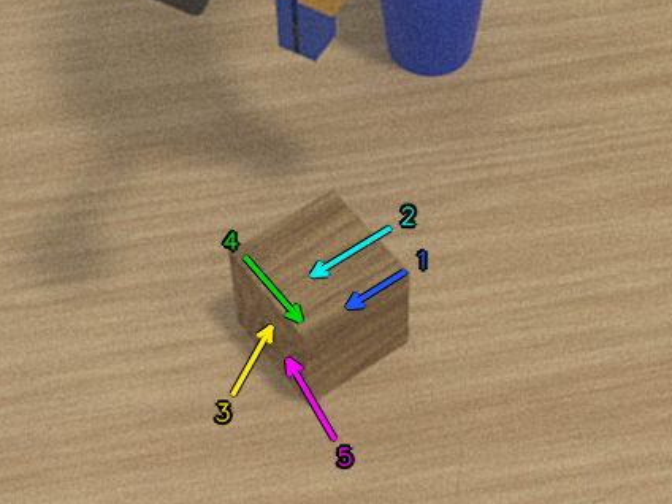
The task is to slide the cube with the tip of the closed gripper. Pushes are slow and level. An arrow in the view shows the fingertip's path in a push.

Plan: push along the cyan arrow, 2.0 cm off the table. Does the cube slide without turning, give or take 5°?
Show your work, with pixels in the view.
The push goes from (389, 228) to (312, 275).
In the view, it goes mostly left.
The center of mass is at (320, 297). Projected to the push's height, it's at (321, 310).
The push's line passes above the center of mass.
Pushing left, above the center of mass, turns it counterclockwise.
Answer: No.
